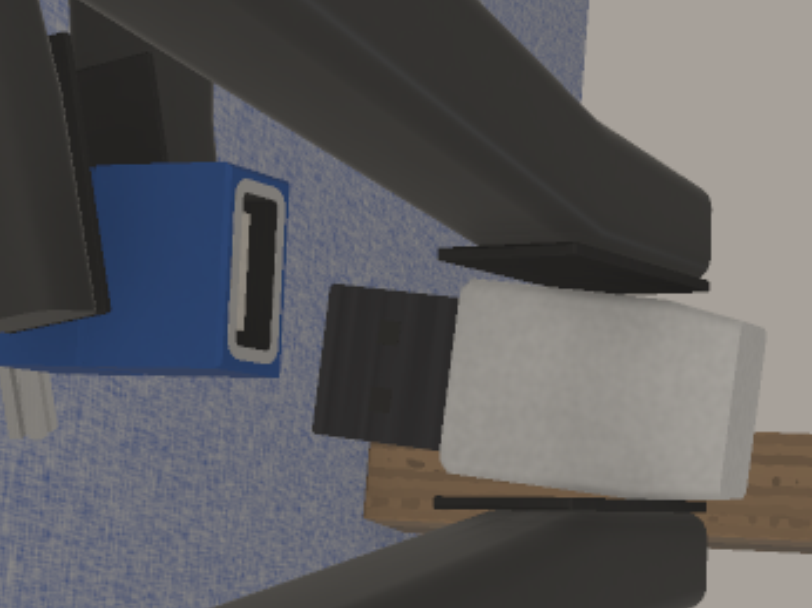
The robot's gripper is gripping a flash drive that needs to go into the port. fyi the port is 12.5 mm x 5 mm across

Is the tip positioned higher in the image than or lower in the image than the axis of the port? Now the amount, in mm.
7.0 mm lower
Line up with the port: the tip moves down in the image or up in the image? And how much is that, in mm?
7.0 mm up
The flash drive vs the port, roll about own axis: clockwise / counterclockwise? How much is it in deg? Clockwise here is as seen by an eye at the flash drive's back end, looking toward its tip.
1° counterclockwise
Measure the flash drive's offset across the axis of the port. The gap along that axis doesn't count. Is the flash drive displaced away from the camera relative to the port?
No
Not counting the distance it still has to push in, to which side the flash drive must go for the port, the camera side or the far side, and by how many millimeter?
To the far side, 1.6 mm.
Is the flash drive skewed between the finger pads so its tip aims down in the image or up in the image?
up
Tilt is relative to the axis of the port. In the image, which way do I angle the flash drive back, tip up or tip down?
Tip down
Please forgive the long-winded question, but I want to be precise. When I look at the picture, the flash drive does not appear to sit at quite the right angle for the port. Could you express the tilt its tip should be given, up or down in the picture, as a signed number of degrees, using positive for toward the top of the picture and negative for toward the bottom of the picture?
-6°
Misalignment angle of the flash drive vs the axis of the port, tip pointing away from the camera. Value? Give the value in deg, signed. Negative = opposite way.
-4
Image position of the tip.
(332, 360)
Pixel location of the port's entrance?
(256, 272)
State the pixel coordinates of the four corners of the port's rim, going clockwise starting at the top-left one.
(243, 191), (277, 201), (270, 351), (235, 345)
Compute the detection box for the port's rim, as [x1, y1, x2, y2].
[235, 191, 277, 351]
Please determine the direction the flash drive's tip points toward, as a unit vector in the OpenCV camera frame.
[-0.95, -0.13, 0.29]
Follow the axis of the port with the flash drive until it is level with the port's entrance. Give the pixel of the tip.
(246, 358)
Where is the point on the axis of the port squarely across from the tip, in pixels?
(342, 272)
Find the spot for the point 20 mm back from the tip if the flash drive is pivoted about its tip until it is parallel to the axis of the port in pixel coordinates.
(558, 363)
